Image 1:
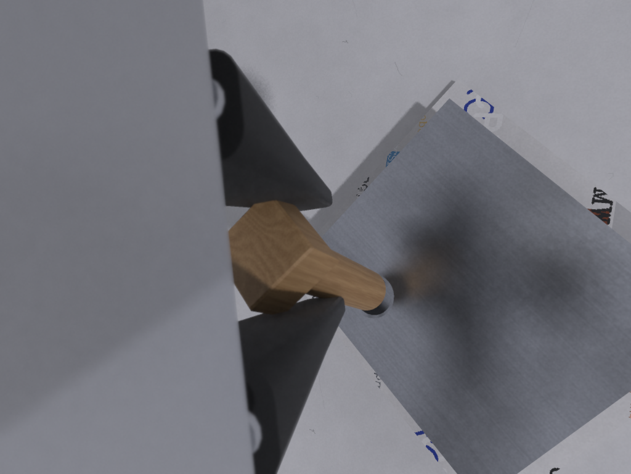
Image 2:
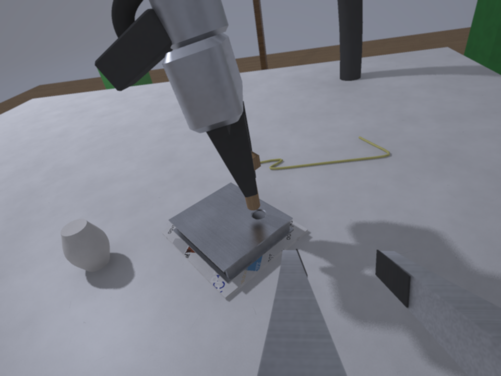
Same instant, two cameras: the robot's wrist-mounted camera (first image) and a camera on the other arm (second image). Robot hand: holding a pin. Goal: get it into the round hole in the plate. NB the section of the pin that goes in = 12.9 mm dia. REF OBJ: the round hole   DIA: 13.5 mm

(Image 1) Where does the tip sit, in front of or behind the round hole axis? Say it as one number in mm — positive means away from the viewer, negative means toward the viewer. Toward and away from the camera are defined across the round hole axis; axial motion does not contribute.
-3

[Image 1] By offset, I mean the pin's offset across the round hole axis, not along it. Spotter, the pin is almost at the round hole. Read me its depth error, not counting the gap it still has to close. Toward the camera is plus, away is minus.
+3 mm

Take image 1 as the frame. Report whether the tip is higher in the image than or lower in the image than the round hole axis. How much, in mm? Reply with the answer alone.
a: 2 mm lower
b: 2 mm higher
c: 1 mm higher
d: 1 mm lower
b

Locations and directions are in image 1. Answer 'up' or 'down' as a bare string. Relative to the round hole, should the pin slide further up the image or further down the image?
down
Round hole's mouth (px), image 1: x=372, y=295
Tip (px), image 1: x=366, y=290
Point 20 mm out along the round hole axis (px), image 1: x=350, y=298
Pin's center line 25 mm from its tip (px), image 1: x=333, y=277
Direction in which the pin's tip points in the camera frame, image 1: [0.46, 0.25, 0.85]
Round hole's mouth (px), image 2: x=258, y=214
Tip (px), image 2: x=253, y=205
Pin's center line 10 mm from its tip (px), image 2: x=252, y=198
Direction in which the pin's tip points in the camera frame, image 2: [0.14, 0.70, 0.70]
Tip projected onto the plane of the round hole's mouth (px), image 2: x=255, y=216
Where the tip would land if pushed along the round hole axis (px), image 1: x=380, y=289
